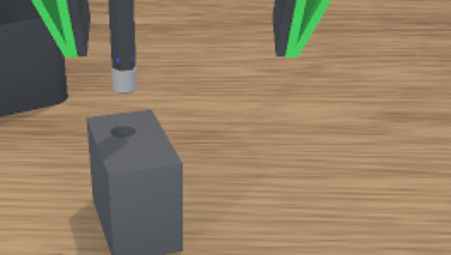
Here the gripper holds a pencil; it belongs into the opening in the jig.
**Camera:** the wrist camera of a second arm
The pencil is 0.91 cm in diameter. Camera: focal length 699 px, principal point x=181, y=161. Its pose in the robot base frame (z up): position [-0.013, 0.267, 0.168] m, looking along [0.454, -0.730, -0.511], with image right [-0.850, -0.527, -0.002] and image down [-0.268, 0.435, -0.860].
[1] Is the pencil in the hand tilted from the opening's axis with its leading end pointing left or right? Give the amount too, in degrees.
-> 0°
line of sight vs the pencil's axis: 65°
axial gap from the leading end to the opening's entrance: 18.1 mm
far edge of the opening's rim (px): x=122, y=125
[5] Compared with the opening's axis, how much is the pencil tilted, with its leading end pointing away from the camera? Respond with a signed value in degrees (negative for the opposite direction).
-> 0
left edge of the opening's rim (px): x=110, y=131
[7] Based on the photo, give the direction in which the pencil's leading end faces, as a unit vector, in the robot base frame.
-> [0.00, 0.00, -1.00]
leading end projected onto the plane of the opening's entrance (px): x=127, y=132
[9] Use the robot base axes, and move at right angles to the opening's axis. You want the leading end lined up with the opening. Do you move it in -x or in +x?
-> +x
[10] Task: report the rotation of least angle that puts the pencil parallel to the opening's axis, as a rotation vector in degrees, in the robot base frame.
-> [0, 0, 0]
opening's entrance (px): x=123, y=131
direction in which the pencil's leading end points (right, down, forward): [0.00, 0.86, 0.51]
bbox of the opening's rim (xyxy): [110, 125, 135, 137]
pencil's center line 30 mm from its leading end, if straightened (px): x=121, y=11
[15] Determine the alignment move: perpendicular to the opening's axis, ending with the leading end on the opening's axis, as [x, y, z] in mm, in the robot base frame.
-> [2.1, -0.1, 0.0]
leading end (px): x=125, y=89
